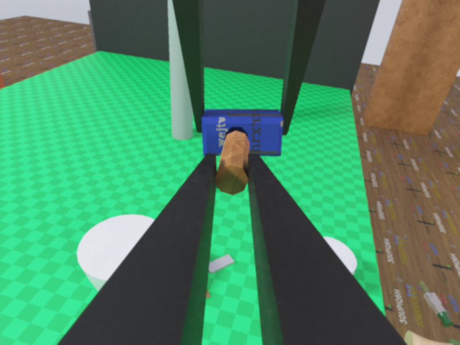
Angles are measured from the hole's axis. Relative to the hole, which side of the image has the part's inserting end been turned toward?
Right

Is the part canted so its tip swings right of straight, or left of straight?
Right

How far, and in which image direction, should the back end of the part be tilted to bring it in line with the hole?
2° to the right

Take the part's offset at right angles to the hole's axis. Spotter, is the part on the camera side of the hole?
Yes
